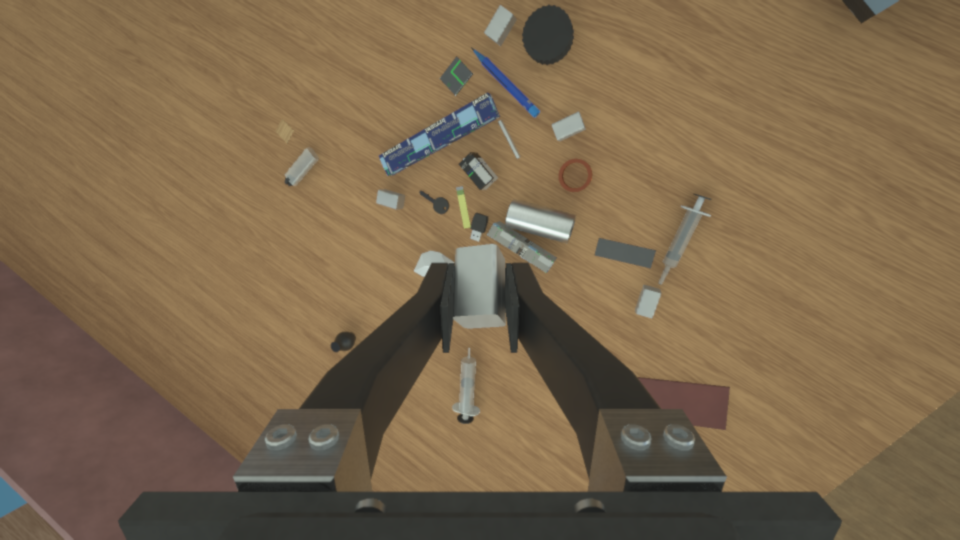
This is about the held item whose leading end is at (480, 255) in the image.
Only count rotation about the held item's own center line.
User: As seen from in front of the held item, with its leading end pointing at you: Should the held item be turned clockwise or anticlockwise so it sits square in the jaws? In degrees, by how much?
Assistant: 16° anticlockwise
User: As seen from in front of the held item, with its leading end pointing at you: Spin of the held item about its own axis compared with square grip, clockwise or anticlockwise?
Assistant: Clockwise
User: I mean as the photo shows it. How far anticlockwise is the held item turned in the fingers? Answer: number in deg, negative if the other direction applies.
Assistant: 16
